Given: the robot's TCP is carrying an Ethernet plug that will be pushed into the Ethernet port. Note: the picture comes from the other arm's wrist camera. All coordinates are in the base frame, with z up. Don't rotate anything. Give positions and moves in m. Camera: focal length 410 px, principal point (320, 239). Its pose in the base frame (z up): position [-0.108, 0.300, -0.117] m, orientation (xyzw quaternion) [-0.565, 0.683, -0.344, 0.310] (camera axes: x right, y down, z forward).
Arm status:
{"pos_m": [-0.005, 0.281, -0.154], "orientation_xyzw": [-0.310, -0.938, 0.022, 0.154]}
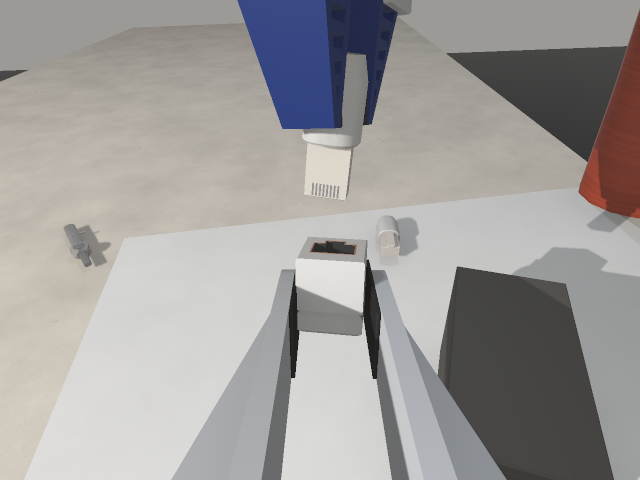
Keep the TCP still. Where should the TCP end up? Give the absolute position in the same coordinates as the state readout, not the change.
[-0.005, 0.281, -0.154]

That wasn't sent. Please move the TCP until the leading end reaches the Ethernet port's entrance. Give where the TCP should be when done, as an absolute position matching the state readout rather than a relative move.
[-0.011, 0.280, -0.169]

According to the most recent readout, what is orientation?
[-0.310, -0.938, 0.022, 0.154]
